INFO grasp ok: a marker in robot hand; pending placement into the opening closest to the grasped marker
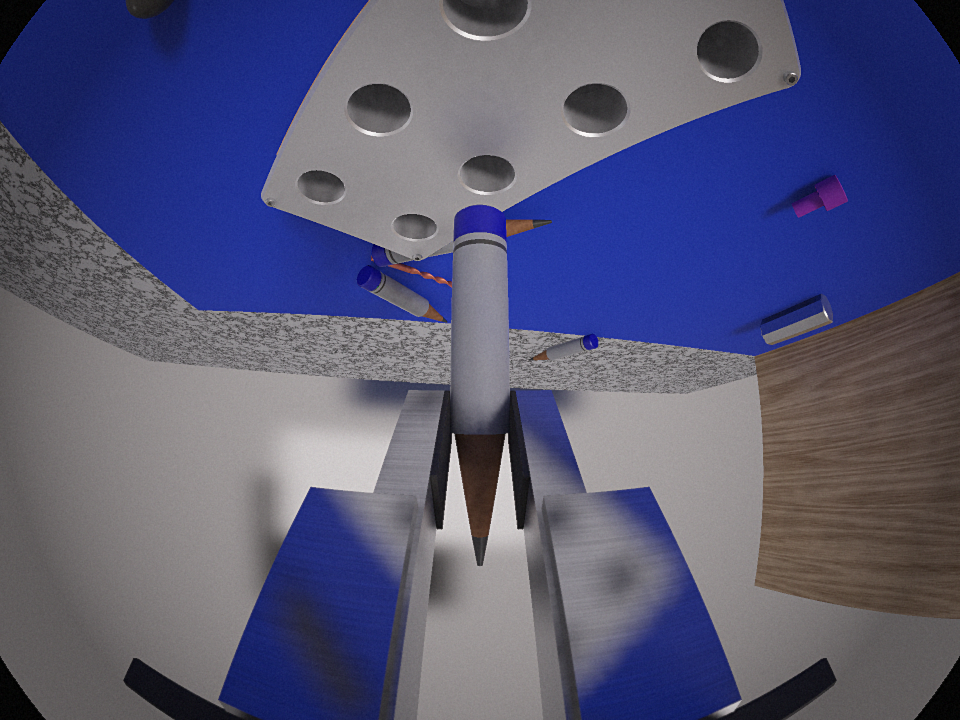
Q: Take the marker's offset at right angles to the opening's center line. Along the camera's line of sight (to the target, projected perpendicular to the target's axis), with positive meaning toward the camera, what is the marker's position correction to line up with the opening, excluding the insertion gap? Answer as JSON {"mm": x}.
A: {"mm": 3.4}

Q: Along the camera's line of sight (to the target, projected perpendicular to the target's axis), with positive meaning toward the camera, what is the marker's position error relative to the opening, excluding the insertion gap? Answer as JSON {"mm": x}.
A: {"mm": -3.4}

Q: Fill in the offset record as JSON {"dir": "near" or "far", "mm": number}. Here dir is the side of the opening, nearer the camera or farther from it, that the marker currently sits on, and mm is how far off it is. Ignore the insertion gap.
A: {"dir": "far", "mm": 3.4}

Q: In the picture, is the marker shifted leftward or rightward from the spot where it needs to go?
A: It's shifted leftward.

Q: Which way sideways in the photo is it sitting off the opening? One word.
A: left

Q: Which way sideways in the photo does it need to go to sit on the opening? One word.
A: right

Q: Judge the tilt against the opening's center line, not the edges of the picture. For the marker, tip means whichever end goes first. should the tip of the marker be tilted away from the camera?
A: yes

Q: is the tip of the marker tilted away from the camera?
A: no

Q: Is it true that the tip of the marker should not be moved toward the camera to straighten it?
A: Yes
